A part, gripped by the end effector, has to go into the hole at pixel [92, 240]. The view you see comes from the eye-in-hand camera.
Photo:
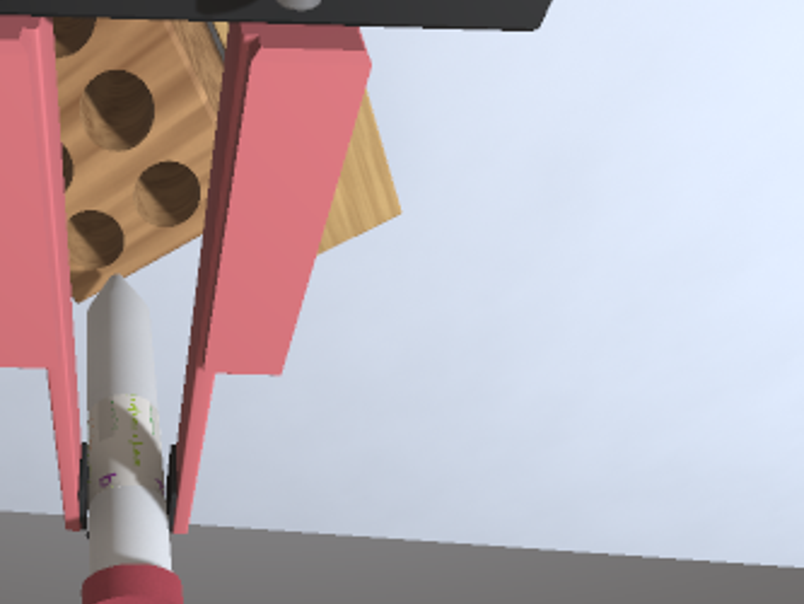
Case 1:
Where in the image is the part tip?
(116, 280)

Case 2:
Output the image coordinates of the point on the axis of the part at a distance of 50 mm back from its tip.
(121, 390)

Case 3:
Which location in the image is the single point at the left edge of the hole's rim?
(60, 239)

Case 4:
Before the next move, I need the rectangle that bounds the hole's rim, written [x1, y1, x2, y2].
[60, 210, 124, 268]

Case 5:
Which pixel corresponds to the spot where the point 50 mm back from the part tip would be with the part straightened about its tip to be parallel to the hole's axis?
(115, 390)

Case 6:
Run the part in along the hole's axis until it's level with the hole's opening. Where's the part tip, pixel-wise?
(116, 264)

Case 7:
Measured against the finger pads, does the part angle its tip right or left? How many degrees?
left, 4°

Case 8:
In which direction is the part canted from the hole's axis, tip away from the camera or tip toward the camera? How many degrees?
0°

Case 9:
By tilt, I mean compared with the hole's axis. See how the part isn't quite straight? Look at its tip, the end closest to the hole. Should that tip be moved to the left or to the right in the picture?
Right

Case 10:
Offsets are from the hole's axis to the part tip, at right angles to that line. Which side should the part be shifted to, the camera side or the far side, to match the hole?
The camera side, 9 mm.

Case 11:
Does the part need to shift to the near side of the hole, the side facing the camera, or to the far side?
near

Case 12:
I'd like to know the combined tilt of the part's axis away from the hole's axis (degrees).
2°
